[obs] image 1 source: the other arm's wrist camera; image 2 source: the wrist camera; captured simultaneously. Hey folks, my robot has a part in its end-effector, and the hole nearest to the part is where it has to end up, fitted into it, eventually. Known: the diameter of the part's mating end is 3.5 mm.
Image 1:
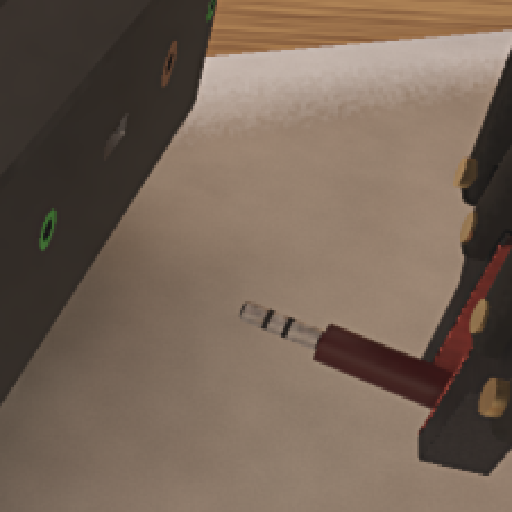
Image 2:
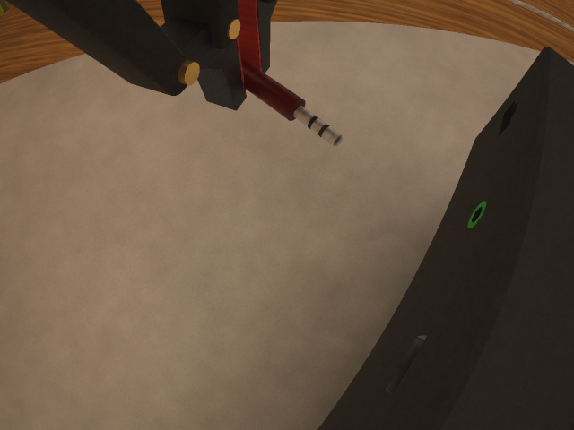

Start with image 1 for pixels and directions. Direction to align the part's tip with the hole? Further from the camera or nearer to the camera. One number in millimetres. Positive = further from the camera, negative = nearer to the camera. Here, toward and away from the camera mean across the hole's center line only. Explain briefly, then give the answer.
Image 1: tip at (242, 309), hole at (47, 230)
Image 2: tip at (339, 142), hole at (477, 214)
Let g be the gap along the axis, d the offset away from image 1's camera, and s the offset downward in image 1
s ≈ 3.4 mm
In image 1 it looks 35.7 mm out along the axis: 0.96 g + 0.27 d = 35.7
In image 2 it looks 2.8 mm across the axis (down is positive): 1.0 d - 0.01 s = 2.8
Solving: g = 36.4 mm, d = 2.8 mm
=> -2.8
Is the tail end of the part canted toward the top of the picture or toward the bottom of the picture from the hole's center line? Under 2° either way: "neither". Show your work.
Tip at (242, 309)
30 mm back along its center line: (419, 381)
If it were straight, that would be at (425, 364)
The difference has a component of 17.6 px toward the bottom of the picture
At about 6.43 px/mm, that's 17.6 / 6.43 = 2.7 mm
Its tail end leans asin(2.7 / 30) = 5° that way, so its tip points toward the top of the picture
=> down
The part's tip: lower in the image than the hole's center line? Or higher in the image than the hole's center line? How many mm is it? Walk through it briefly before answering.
Tip at (242, 309), hole at (47, 230)
Gap along the axis ≈ 36.3 mm
Pushed straight in, it lands at (45, 250)
Its miss has a component of 19.7 px toward the bottom of the picture
Scale that way ≈ 5.71 px/mm
Offset = 19.7 / 5.71 = 3.5 mm
=> 3.5 mm lower
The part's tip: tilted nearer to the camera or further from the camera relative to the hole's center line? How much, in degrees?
8° further
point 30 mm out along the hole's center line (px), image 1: (211, 278)
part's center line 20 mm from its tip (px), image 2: (279, 98)
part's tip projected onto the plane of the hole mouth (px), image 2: (467, 222)
